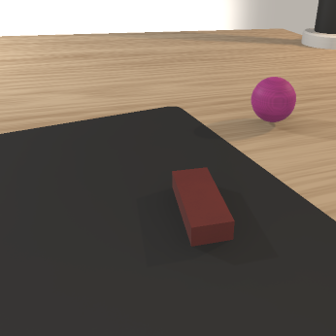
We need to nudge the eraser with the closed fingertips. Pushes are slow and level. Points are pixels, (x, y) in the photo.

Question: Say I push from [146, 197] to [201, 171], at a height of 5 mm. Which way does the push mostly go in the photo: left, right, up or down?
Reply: right

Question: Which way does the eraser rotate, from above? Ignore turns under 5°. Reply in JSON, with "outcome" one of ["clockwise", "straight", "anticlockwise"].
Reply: {"outcome": "clockwise"}
